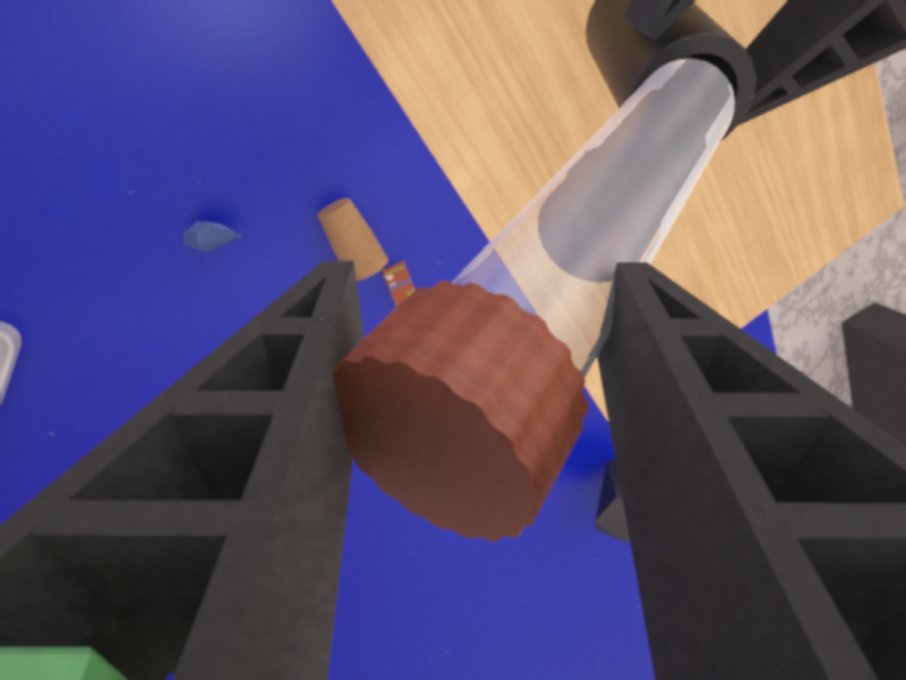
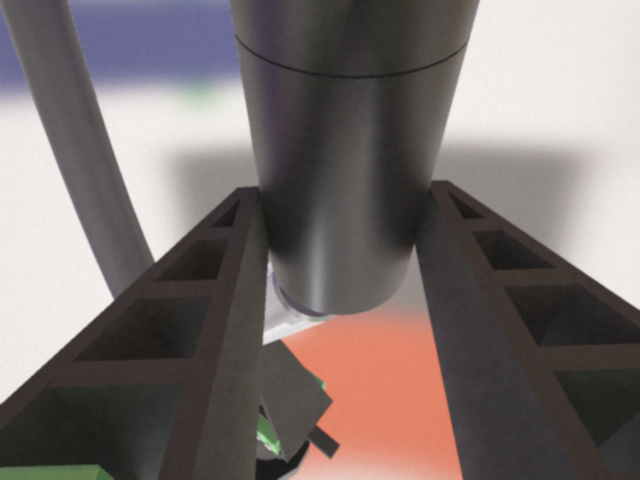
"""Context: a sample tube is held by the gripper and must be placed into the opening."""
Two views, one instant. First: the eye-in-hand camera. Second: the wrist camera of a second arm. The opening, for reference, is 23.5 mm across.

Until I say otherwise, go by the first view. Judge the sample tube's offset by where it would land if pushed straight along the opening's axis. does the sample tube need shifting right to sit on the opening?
yes
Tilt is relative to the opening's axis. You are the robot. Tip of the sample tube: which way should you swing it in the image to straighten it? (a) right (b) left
b
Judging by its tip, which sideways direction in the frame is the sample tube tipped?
Right
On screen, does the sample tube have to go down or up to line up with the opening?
Down
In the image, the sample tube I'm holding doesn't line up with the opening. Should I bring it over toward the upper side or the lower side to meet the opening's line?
lower
